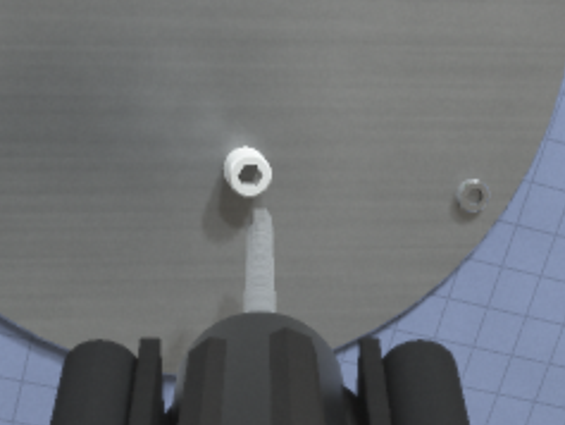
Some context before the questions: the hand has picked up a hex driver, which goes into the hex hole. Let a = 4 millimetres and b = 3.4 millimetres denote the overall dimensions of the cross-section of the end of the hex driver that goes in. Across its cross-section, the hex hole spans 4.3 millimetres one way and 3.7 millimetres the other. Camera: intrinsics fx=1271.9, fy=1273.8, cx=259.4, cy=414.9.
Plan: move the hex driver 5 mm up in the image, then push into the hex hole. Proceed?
Not yet. Swing the hex driver's back end 10 degrees right, pivoting on its tip. Then make that move, and push it straight in.

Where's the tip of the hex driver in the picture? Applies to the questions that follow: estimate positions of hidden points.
x=259, y=218

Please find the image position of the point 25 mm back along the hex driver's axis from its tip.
x=259, y=261

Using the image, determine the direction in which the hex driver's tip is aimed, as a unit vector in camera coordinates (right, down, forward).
[0.00, -0.39, 0.92]

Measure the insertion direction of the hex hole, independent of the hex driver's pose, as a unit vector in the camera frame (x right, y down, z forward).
[-0.17, -0.39, 0.90]

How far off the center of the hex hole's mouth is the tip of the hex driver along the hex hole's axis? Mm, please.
9 mm

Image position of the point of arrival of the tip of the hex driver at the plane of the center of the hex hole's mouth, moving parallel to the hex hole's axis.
x=250, y=204

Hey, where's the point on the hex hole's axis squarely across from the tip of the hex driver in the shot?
x=260, y=189
